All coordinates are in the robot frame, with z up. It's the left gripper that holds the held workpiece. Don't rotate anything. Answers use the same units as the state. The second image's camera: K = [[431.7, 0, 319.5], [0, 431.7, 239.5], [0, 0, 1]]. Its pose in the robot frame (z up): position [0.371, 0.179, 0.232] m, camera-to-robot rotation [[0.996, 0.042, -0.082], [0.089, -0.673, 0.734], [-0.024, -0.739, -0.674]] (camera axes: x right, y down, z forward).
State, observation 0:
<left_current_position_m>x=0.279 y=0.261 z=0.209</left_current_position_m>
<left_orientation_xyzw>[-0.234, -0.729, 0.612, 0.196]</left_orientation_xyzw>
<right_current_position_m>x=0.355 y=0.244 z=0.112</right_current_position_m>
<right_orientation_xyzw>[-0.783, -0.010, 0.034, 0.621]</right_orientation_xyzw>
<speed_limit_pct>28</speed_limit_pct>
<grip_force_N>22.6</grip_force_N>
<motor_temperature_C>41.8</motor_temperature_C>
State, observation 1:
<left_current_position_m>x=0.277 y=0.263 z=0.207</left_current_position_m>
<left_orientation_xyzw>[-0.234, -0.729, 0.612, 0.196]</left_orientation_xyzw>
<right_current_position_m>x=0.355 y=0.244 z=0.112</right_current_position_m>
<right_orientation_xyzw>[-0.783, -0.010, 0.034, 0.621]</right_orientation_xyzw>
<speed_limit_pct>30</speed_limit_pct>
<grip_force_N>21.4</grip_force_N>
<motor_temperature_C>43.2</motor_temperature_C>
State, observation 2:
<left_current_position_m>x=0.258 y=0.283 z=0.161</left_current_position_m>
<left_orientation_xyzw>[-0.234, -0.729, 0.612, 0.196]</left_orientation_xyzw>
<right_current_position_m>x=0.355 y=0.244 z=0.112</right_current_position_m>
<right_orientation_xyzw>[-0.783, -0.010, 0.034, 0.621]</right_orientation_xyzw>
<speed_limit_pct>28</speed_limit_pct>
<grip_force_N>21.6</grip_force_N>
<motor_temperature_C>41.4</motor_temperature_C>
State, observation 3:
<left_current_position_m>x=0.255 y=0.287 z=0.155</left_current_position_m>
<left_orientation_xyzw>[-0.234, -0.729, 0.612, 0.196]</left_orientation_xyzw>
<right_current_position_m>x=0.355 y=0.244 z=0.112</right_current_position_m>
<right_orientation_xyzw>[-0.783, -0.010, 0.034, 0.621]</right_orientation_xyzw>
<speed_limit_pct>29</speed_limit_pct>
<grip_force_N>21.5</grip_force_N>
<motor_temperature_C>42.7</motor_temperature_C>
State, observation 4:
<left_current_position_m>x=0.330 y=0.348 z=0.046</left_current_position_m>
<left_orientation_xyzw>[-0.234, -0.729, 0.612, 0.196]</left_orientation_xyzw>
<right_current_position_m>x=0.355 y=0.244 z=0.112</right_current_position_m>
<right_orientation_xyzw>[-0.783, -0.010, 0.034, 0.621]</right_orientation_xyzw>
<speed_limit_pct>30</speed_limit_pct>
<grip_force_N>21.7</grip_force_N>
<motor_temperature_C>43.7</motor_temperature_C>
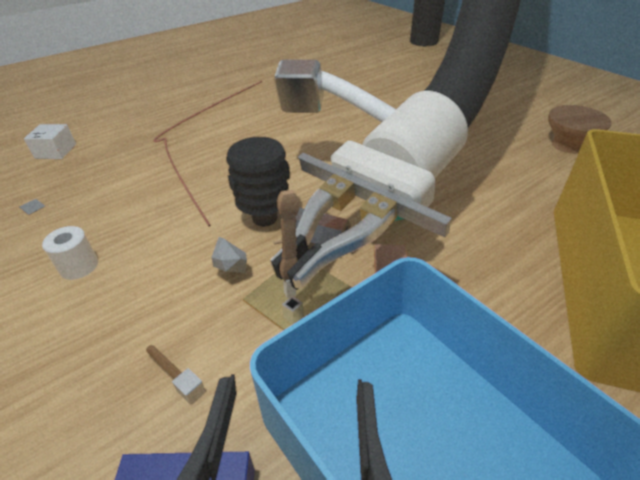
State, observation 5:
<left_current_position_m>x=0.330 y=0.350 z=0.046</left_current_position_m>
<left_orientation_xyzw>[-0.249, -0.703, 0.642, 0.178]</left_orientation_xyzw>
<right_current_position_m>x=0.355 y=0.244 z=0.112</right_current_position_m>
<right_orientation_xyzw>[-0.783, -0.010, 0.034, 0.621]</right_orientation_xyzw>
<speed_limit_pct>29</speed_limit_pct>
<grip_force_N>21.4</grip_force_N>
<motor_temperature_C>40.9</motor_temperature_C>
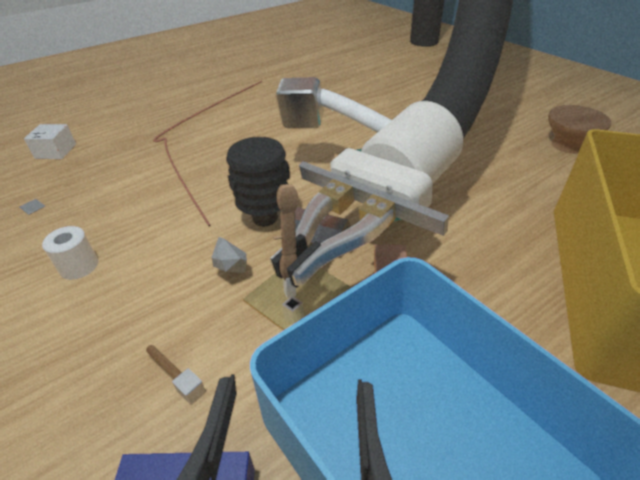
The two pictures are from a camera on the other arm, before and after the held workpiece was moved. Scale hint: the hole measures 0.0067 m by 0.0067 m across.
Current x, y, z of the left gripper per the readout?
x=0.330 y=0.350 z=0.046
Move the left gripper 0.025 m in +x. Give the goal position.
x=0.355 y=0.350 z=0.046
